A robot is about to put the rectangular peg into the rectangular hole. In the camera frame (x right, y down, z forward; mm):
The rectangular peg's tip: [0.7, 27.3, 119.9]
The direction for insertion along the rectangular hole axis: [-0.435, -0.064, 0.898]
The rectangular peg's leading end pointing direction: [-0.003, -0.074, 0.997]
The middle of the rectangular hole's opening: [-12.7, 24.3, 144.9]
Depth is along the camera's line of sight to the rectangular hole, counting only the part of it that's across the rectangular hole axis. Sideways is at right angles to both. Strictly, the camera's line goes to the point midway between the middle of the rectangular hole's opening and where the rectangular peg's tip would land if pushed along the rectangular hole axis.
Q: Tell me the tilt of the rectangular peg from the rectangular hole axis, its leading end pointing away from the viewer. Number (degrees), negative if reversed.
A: +22
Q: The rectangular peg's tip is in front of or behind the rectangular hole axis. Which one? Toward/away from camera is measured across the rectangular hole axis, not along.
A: Behind
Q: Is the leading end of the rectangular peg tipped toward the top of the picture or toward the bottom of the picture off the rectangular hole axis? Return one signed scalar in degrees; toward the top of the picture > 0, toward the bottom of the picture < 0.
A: +14
